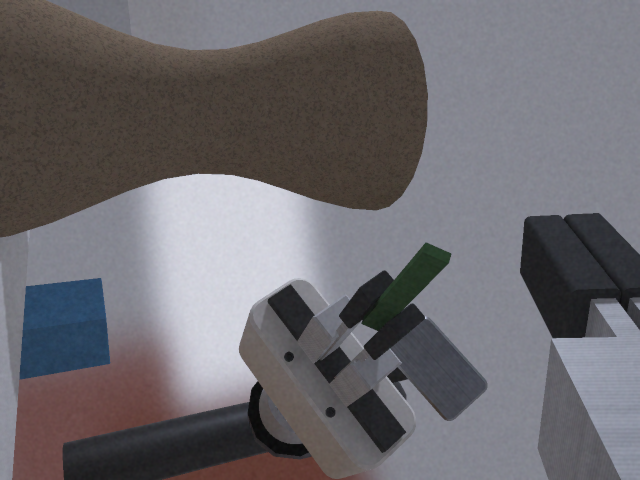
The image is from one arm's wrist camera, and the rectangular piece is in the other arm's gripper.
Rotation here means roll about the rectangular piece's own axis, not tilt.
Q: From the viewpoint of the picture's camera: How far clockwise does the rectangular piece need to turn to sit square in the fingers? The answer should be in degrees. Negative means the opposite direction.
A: +30
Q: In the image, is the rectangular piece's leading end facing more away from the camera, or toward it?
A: Toward
